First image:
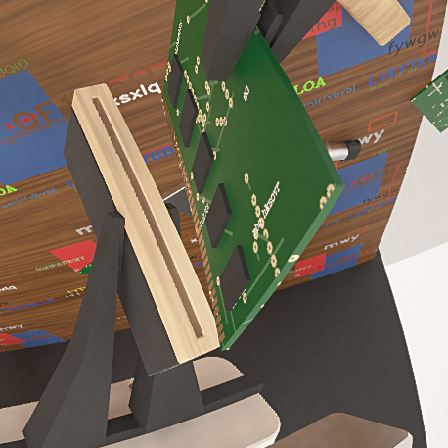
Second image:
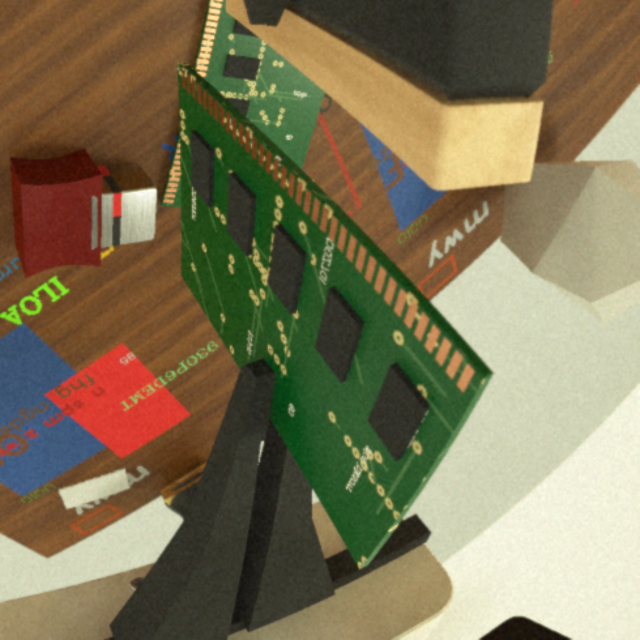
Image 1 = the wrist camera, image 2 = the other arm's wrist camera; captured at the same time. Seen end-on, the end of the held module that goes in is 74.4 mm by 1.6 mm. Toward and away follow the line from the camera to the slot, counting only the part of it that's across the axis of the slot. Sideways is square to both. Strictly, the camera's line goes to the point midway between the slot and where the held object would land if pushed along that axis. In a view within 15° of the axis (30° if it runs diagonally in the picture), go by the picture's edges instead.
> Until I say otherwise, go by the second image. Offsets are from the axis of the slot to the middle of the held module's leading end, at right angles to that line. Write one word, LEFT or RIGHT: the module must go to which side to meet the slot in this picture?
RIGHT
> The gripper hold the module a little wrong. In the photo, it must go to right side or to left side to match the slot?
Right side
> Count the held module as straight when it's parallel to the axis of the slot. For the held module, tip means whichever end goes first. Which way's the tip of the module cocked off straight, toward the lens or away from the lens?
Toward
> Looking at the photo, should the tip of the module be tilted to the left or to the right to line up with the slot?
To the left.
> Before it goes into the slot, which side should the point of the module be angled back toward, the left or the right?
It should be angled back toward the left.
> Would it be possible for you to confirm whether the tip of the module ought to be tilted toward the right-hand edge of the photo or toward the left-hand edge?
It ought to be tilted toward the left-hand edge.
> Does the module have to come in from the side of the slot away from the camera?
No
